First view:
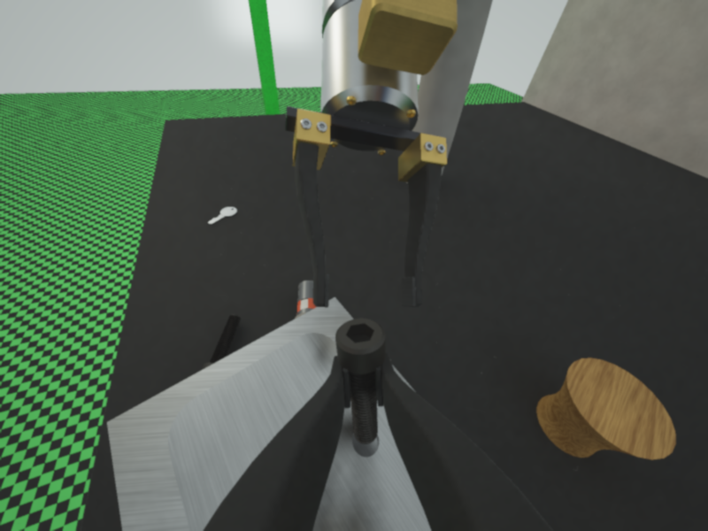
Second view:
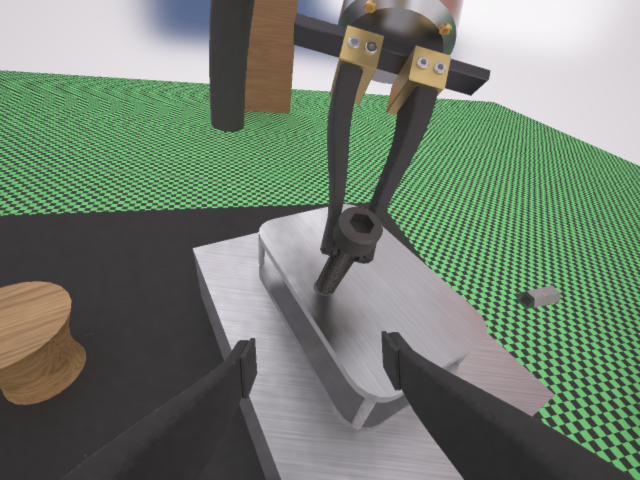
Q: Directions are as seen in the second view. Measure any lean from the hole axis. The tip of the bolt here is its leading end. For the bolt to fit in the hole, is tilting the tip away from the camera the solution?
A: No
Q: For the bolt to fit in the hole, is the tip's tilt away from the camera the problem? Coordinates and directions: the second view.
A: Yes
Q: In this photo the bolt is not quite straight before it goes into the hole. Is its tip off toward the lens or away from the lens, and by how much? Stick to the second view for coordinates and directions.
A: Away from the lens, 17°
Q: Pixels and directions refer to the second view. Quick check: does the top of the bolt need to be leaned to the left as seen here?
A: Yes.
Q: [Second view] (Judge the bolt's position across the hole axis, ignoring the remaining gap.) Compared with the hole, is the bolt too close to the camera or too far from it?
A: Too close
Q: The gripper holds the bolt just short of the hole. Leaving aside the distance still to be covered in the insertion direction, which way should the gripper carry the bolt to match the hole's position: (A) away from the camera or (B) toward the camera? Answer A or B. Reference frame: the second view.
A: A
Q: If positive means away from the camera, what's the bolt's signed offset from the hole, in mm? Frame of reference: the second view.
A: -2.7 mm
